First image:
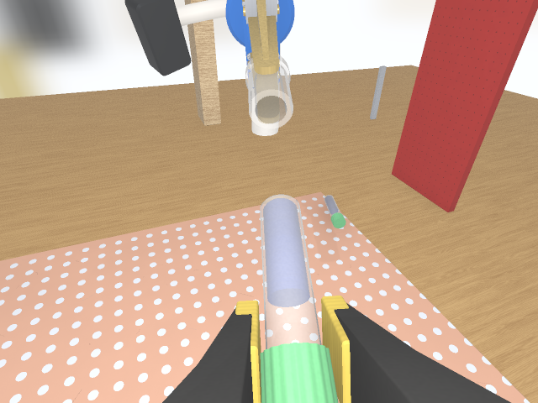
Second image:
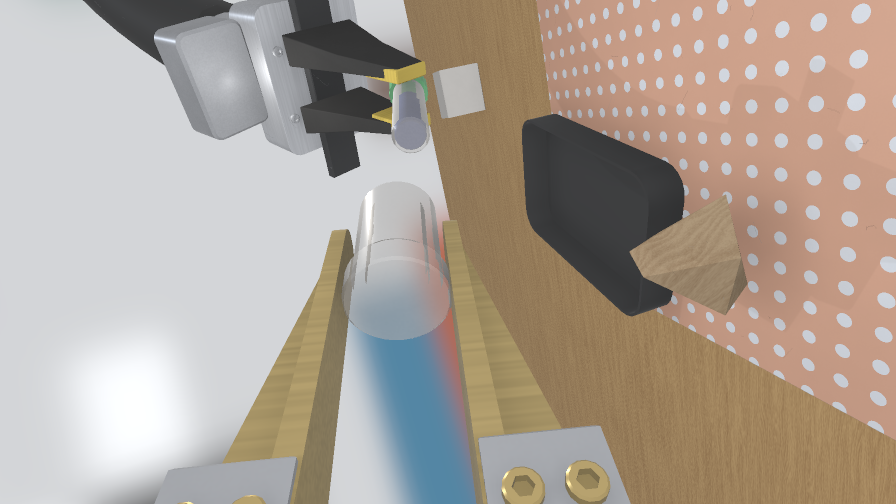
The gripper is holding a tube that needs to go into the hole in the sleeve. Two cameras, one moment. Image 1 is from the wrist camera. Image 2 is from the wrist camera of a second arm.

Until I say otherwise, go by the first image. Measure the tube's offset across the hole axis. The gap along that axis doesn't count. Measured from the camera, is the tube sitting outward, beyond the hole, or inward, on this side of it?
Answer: Outward
